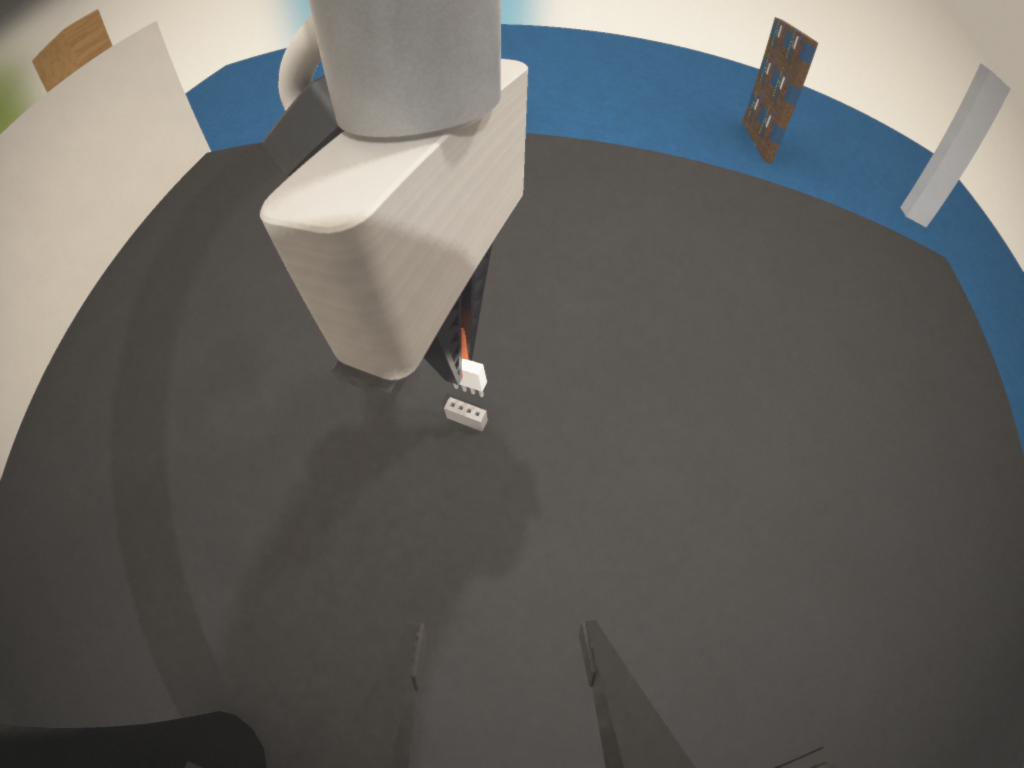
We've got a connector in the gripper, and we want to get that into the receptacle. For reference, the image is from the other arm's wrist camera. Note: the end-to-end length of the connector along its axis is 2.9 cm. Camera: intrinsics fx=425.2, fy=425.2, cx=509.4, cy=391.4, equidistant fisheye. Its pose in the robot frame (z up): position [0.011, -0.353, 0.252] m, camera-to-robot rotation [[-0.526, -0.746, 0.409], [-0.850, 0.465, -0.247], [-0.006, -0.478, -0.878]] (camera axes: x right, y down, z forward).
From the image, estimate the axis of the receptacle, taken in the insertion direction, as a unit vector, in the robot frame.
[0.00, 0.00, -1.00]
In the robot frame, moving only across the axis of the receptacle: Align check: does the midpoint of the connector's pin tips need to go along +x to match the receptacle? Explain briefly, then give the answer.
Move right ≈ -4.3 mm, along [-0.32, -0.95, 0.00]
Move to the far side ≈ -4.8 mm, along [0.95, -0.32, 0.00]
x: -4.3 × -0.32 + -4.8 × 0.95 = -3.2 mm
=> no
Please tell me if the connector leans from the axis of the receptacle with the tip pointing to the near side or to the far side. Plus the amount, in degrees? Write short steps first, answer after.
Tip at [469, 391]
20 mm back along its center line: [463, 372]
If it were straight, that would be at [465, 372]
The difference has a component of 0.5 px to the far side
At about 1.69 px/mm, that's 0.5 / 1.69 = 0.3 mm
Its top leans asin(0.3 / 20) = 1° that way, so its tip points to the near side
=> near side, 1°
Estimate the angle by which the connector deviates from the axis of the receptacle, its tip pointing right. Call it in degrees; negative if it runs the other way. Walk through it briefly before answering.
Tip at [469, 391]
20 mm back along its center line: [463, 372]
If it were straight, that would be at [465, 372]
The difference has a component of 2.3 px left
At about 1.98 px/mm, that's 2.3 / 1.98 = 1.2 mm
Its top leans asin(1.2 / 20) = 3° that way, so its tip points right
=> 3
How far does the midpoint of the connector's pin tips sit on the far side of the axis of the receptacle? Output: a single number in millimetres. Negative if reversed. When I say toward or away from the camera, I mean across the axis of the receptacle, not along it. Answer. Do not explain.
4.8
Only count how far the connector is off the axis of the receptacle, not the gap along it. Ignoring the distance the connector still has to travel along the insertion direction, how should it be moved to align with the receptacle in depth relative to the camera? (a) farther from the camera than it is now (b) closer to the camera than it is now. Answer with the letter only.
b
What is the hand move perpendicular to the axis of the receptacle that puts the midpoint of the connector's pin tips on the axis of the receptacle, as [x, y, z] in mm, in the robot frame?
[-3.1, 5.6, 0.0]
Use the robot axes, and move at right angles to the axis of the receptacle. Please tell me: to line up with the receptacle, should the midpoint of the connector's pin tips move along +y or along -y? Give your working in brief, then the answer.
Move right ≈ -4.3 mm, along [-0.32, -0.95, 0.00]
Move to the far side ≈ -4.8 mm, along [0.95, -0.32, 0.00]
y: -4.3 × -0.95 + -4.8 × -0.32 = 5.6 mm
=> +y
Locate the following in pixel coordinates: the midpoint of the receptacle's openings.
[464, 409]
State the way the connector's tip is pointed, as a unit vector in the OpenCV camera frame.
[0.06, 0.48, 0.88]
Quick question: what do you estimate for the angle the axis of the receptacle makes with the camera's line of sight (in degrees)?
27°
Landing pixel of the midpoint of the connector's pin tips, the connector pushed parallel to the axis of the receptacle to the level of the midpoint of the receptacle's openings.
[470, 400]
